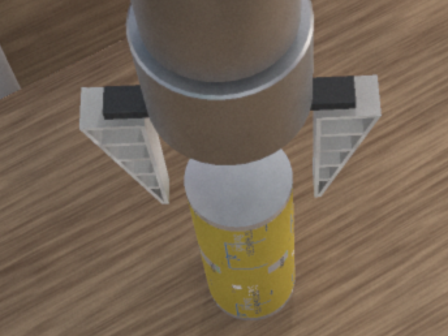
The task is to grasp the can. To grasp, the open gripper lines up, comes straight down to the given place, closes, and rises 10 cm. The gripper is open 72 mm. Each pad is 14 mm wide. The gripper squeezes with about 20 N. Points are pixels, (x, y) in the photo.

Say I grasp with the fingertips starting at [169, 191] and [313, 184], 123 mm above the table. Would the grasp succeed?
Yes
